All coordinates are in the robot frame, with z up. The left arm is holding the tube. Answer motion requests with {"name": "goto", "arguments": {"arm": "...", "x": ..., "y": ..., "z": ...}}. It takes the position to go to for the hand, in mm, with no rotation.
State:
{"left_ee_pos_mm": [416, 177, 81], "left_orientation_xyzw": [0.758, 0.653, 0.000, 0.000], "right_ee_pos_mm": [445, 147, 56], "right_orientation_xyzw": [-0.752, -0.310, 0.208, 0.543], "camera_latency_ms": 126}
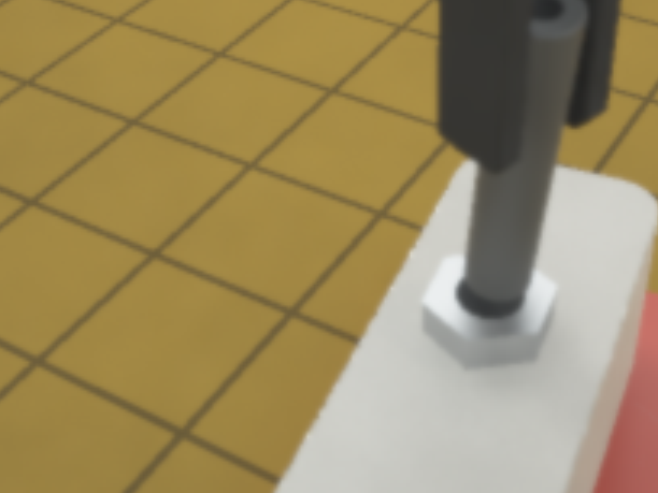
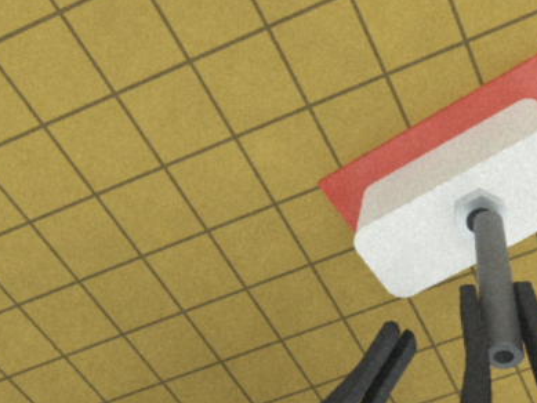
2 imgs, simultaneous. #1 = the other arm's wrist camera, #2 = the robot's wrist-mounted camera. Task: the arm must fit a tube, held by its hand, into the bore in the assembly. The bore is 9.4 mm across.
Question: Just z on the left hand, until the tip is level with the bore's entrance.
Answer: {"name": "goto", "arguments": {"arm": "left", "x": 416, "y": 177, "z": 79}}
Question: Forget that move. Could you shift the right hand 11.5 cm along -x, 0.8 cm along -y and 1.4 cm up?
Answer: {"name": "goto", "arguments": {"arm": "right", "x": 330, "y": 139, "z": 70}}
